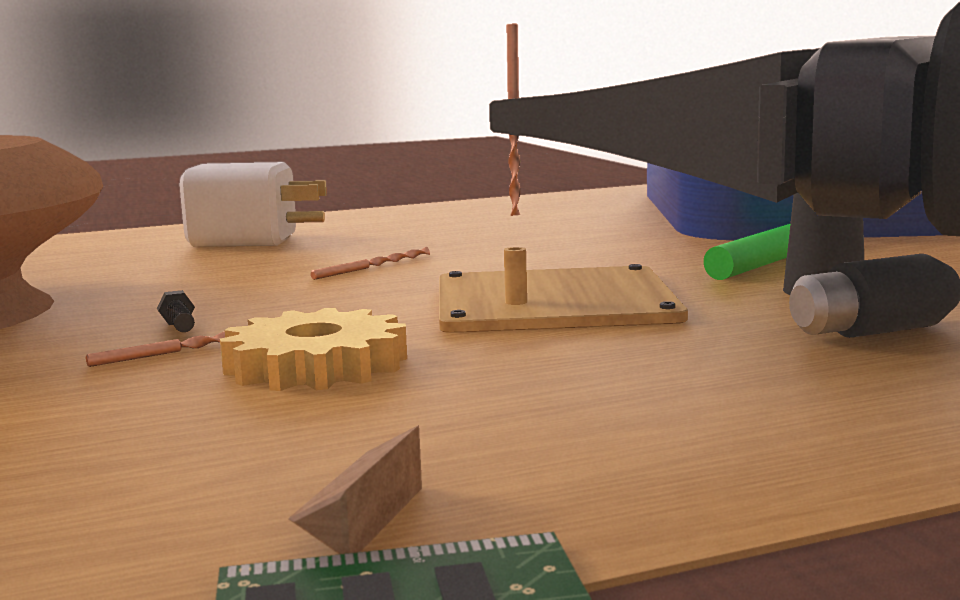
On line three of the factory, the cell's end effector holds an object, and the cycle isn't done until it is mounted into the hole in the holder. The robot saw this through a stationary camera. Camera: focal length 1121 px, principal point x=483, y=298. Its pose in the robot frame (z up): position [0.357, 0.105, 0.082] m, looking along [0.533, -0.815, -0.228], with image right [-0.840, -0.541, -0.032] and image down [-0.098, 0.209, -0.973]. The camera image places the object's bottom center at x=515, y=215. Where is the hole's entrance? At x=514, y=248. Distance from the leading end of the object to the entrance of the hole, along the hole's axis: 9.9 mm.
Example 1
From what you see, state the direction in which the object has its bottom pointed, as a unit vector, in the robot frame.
[0.00, 0.02, -1.00]
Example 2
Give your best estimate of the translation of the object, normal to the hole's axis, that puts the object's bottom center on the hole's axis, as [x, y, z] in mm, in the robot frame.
[-0.1, 0.9, 0.0]
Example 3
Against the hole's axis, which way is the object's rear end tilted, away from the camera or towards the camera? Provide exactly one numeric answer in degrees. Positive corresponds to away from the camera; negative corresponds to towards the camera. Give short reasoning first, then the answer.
If it were straight, the object would be seen about 81° from end-on
It's seen about 82° from end-on
Its rear end leans 82 - 81 = 1° away from the camera, so its bottom points towards the camera
So: 1
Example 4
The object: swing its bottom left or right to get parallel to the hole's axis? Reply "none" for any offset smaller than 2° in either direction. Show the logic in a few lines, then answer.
Bottom at x=515, y=215
50 mm back along its center line: x=512, y=40
If it were straight, that would be at x=510, y=40
The difference has a component of 1.7 px right
At about 3.52 px/mm, that's 1.7 / 3.52 = 0.5 mm
Its rear end leans asin(0.5 / 50) = 1° that way, so its bottom points left
So: none
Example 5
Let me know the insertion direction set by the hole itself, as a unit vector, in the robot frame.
[0.00, 0.00, -1.00]
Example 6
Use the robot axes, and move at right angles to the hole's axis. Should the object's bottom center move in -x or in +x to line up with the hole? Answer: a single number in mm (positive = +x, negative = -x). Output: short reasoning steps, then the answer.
Move right ≈ -0.3 mm, along [-0.85, -0.52, 0.00]
Move away from the camera ≈ -0.8 mm, along [0.52, -0.85, 0.00]
x: -0.3 × -0.85 + -0.8 × 0.52 = -0.2 mm
So: -0.2
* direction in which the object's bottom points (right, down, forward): [0.02, 0.98, 0.21]
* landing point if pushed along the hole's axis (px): x=516, y=248
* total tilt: 1°
